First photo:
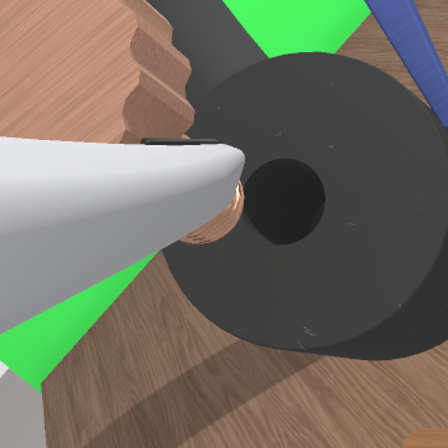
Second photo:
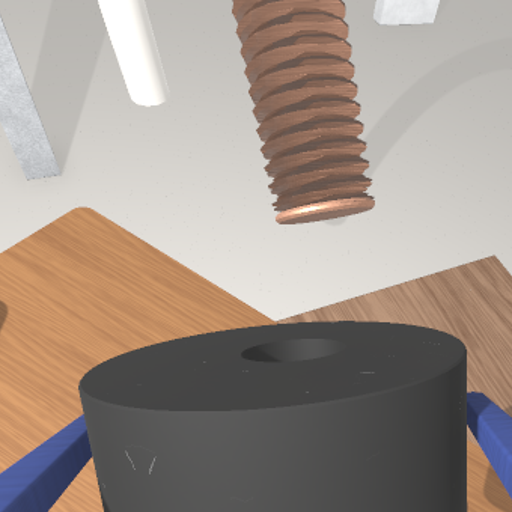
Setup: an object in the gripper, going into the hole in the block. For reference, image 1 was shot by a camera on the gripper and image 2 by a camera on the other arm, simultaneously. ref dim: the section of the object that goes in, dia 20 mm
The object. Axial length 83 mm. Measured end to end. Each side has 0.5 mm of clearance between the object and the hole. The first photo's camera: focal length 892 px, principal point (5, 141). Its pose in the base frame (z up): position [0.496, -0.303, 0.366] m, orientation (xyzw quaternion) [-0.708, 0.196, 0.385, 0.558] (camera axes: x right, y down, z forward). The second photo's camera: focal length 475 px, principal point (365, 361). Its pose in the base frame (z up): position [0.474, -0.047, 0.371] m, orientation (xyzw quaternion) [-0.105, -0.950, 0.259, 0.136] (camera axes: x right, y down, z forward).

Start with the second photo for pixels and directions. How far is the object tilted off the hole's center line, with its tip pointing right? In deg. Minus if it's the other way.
6
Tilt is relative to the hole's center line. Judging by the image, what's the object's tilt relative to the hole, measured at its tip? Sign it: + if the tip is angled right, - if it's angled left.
6°
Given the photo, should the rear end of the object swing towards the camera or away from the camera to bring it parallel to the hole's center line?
towards
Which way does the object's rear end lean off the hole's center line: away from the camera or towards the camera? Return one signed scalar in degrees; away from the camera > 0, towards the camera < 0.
2
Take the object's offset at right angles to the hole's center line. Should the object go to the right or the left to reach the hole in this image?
The left
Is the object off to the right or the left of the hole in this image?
The right
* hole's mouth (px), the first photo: (281, 201)
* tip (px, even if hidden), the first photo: (202, 201)
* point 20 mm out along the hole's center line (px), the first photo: (244, 185)
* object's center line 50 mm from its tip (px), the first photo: (97, 142)
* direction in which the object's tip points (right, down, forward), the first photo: [0.55, 0.26, 0.79]
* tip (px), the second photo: (326, 216)
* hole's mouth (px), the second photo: (293, 349)
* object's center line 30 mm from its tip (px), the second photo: (295, 41)
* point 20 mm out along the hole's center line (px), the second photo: (284, 247)
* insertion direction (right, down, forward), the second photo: [0.05, 0.97, 0.24]
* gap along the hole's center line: 0.0254 m
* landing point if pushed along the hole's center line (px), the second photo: (335, 345)
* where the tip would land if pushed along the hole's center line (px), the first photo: (252, 219)
